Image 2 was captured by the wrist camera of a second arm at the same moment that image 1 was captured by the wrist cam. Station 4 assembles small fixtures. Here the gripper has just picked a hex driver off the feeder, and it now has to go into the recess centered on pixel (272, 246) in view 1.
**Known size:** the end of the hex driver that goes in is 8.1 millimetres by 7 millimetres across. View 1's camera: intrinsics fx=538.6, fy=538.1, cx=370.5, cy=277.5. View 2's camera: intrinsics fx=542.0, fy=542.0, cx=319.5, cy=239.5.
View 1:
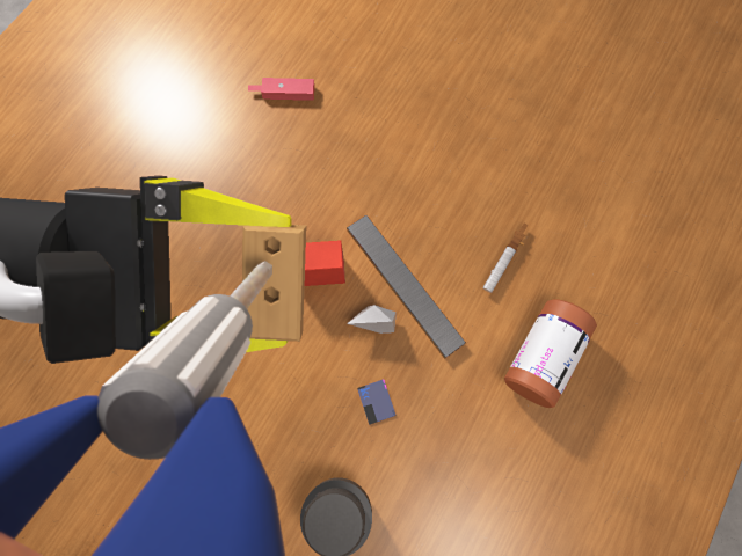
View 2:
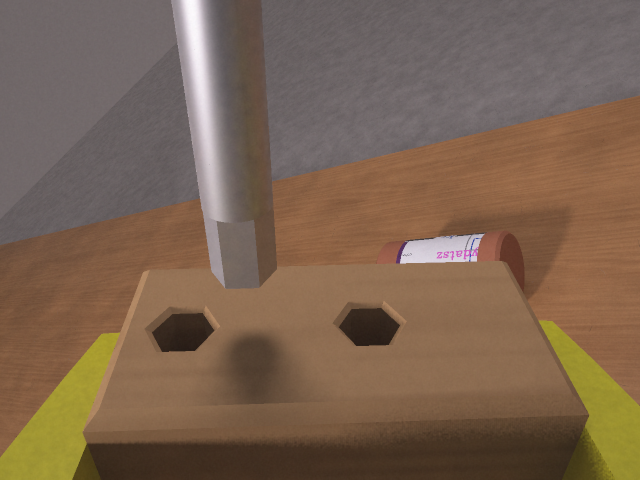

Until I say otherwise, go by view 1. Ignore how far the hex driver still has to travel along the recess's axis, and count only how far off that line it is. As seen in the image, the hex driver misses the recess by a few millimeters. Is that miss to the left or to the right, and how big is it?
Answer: To the left, 2 mm
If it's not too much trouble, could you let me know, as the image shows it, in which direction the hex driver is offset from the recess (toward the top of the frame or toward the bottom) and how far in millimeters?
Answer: Toward the bottom of the frame, 9 mm
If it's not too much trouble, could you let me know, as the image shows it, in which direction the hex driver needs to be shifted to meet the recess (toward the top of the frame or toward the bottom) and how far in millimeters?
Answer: Toward the top of the frame, 9 mm
